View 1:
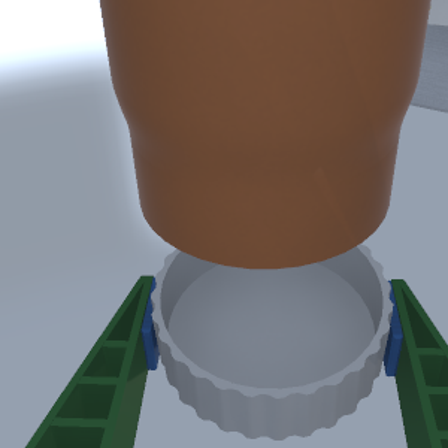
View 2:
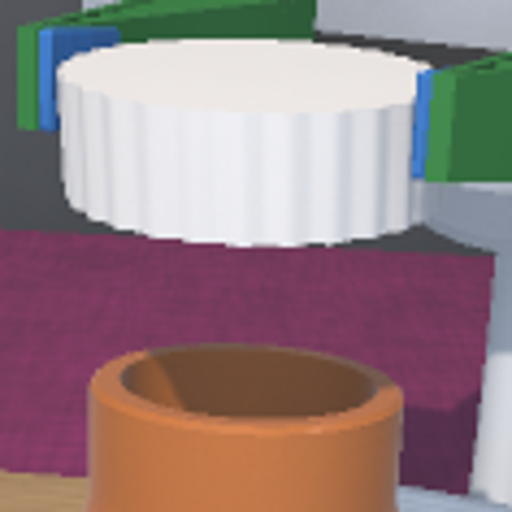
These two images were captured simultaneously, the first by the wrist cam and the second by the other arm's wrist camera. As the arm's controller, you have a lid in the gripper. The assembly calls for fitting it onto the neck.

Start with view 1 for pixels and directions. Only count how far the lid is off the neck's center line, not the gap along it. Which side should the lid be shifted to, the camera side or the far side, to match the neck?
The camera side, 2.8 mm.

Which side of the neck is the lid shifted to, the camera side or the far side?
The far side, 2.8 mm.

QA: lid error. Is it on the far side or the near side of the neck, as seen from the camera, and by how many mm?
Far side, 2.8 mm

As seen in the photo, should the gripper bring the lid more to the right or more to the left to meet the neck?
It should bring it more to the left.

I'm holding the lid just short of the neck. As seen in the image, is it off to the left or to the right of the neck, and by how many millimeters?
To the right, 1.4 mm

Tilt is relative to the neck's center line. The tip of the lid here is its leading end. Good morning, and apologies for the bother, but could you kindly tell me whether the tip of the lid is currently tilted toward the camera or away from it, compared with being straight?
Toward
